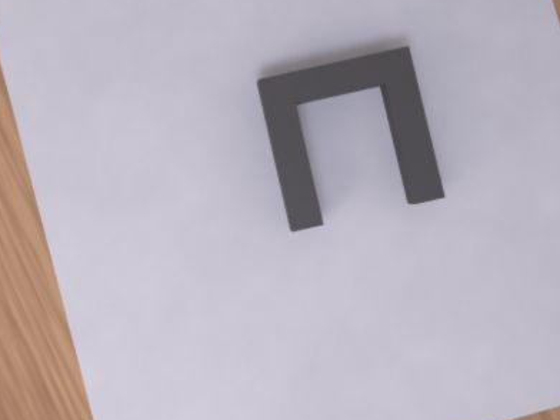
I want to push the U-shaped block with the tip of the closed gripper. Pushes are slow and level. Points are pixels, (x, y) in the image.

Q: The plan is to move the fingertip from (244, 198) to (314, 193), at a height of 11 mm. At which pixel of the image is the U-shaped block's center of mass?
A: (345, 125)

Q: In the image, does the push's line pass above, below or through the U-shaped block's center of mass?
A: Below it

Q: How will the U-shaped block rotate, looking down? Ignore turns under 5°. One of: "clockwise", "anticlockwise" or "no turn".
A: anticlockwise
